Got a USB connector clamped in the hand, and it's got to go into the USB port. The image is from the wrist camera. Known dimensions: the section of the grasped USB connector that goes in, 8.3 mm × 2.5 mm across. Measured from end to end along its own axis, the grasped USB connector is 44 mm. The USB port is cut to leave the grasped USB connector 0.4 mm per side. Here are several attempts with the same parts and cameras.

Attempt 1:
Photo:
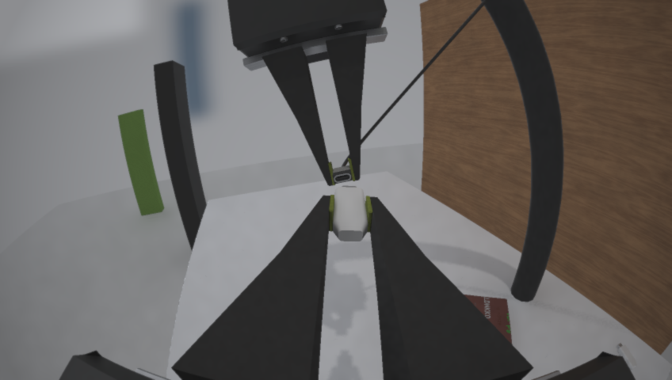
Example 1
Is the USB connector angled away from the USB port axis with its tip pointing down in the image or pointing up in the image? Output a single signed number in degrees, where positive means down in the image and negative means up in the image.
-11
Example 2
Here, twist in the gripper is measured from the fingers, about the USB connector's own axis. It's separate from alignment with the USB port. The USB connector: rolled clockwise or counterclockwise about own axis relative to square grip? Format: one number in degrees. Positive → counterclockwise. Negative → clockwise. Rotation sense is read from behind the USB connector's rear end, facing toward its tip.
0
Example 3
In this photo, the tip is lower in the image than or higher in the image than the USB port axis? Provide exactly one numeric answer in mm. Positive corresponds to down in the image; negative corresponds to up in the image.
1
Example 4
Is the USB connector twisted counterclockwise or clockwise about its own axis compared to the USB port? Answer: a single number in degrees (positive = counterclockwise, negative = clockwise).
-14

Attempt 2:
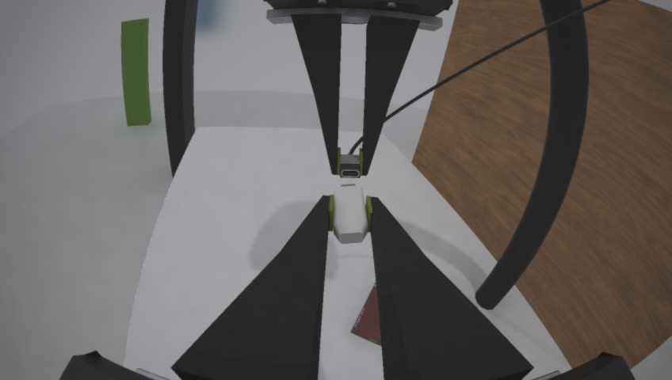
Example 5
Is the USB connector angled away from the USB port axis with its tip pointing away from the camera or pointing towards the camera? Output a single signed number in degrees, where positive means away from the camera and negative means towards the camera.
-2
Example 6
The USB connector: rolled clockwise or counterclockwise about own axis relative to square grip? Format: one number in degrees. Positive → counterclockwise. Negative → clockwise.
7
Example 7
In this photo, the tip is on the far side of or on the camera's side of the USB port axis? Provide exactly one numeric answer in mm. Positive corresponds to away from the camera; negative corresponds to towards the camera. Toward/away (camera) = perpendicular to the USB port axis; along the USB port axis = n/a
3
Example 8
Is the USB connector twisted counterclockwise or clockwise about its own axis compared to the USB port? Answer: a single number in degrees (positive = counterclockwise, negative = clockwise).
7

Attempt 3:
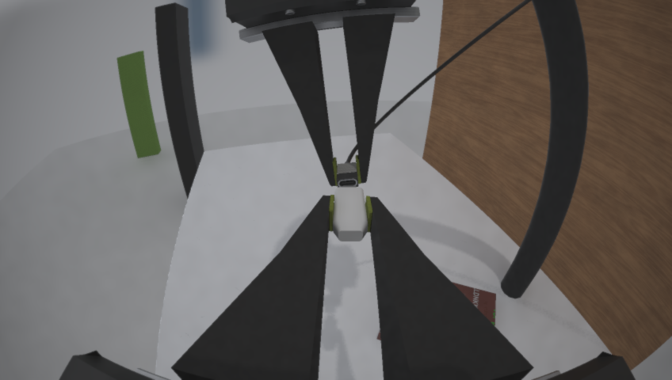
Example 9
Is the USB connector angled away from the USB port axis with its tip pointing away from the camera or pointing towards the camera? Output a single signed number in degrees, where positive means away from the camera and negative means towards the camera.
0
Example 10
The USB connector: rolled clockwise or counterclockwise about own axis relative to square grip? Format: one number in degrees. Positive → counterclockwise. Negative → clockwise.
2
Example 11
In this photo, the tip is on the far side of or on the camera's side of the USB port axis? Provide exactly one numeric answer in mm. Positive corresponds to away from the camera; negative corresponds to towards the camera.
1
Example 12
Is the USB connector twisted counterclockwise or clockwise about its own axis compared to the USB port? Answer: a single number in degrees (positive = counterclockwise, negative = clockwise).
-7

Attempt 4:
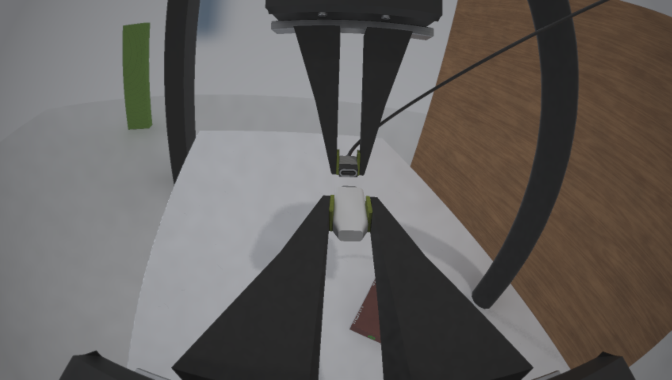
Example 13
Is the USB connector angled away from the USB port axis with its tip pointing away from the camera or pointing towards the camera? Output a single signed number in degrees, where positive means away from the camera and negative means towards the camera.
0
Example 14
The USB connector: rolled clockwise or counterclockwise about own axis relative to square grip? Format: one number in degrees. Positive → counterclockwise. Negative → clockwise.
0
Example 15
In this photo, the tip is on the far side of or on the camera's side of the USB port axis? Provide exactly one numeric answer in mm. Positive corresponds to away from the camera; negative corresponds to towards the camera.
0
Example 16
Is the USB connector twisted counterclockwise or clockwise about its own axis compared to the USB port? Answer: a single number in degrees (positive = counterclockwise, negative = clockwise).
0
